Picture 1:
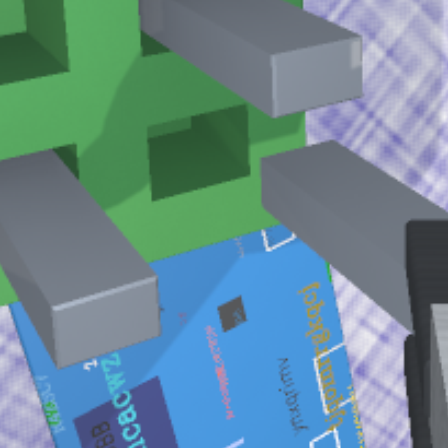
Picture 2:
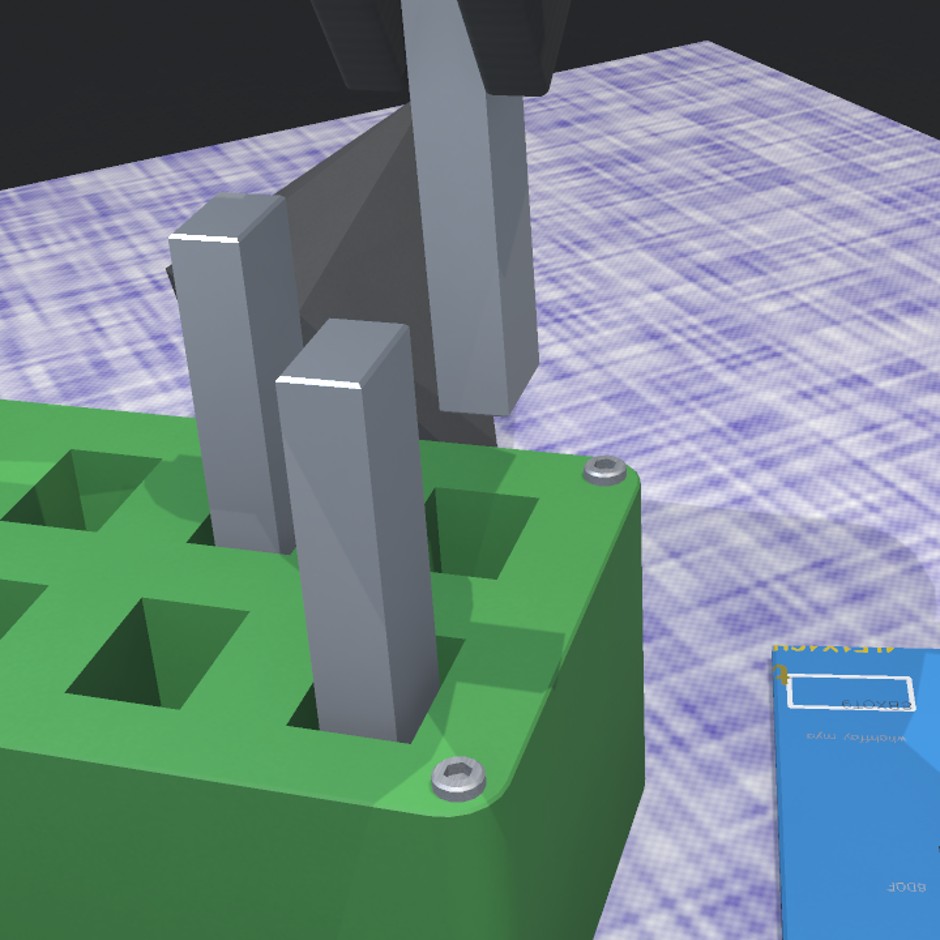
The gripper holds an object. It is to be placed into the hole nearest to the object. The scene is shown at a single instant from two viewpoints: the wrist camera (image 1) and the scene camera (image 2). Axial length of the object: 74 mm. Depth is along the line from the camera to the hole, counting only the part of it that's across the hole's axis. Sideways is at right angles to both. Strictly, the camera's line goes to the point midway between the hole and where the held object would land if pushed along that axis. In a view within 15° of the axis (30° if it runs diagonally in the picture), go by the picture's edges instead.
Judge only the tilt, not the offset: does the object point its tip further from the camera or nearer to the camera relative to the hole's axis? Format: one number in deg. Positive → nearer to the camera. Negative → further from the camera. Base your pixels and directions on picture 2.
0
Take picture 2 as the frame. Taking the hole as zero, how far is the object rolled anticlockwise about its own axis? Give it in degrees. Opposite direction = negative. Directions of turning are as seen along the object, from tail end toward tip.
0
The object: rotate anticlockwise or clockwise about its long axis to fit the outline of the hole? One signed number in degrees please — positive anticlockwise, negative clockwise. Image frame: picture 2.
0
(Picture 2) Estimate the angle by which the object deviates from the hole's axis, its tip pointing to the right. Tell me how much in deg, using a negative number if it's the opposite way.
1
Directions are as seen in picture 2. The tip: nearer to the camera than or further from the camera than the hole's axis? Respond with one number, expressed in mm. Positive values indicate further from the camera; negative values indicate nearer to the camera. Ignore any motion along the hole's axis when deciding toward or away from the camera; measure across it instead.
11.6
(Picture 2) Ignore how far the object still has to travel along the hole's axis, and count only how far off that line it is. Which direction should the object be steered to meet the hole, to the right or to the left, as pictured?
It should be steered to the left.
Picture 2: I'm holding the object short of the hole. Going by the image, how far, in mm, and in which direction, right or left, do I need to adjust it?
5.0 mm, left
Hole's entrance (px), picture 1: (200, 151)
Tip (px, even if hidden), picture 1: (296, 171)
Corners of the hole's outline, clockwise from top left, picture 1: (146, 126), (247, 103), (250, 175), (151, 201)
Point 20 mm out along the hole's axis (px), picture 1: (247, 191)
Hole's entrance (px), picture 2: (464, 531)
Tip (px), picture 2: (490, 389)
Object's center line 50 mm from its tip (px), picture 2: (463, 42)
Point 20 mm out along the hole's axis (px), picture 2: (455, 405)
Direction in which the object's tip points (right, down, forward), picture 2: [0.07, 0.86, 0.50]
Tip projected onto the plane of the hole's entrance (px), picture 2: (496, 487)
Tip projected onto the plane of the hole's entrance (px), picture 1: (256, 142)
